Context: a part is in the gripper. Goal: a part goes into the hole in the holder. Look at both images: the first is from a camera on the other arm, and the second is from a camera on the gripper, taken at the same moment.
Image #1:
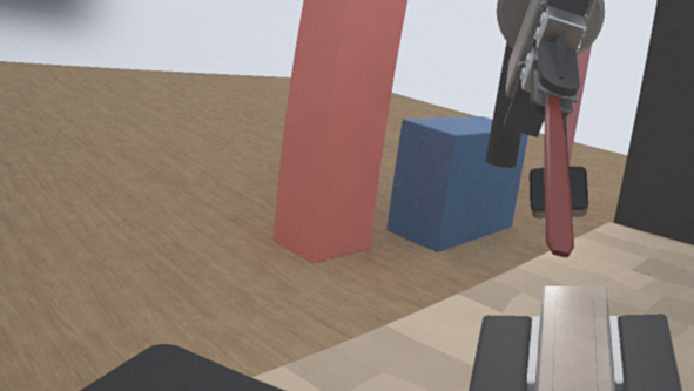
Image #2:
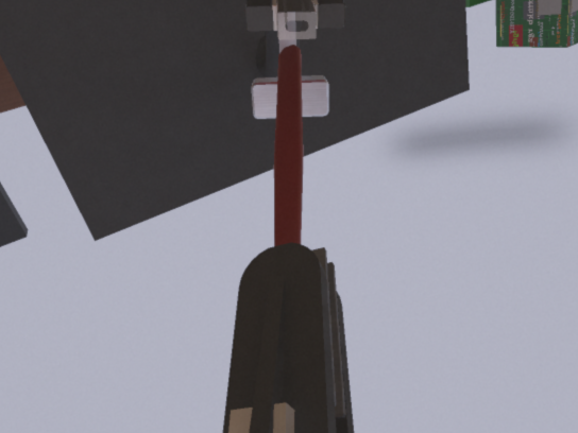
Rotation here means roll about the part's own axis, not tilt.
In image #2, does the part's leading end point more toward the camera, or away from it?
Away
